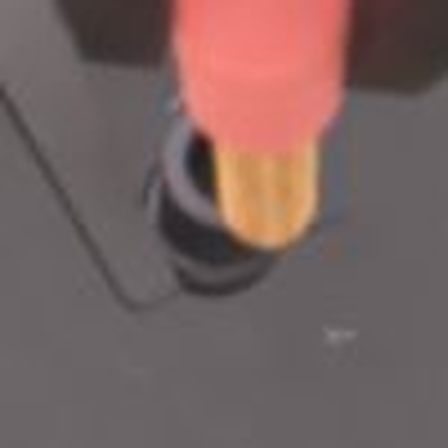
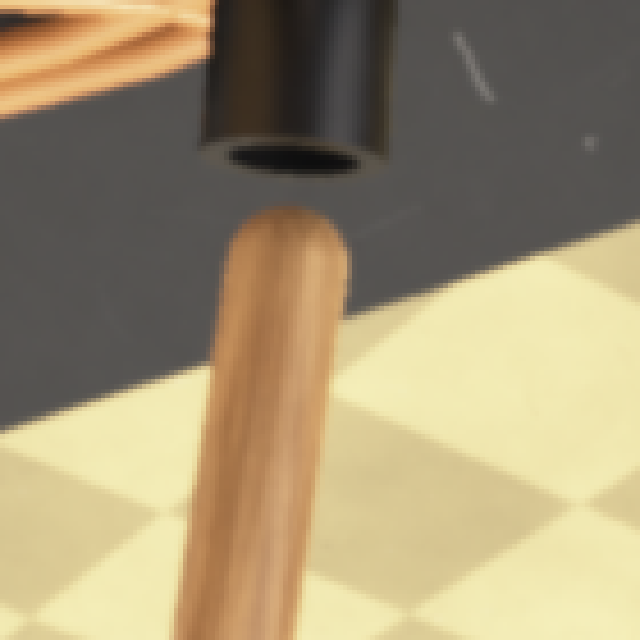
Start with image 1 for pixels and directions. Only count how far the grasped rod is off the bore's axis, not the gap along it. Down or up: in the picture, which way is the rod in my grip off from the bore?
down
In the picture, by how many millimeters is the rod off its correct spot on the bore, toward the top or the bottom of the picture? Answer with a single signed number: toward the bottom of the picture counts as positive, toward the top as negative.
+5.1 mm
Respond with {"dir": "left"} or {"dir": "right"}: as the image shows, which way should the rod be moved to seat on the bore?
{"dir": "left"}
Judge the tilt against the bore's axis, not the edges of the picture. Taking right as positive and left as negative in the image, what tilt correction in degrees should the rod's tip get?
-5.1°
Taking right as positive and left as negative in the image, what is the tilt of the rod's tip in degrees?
5.1°
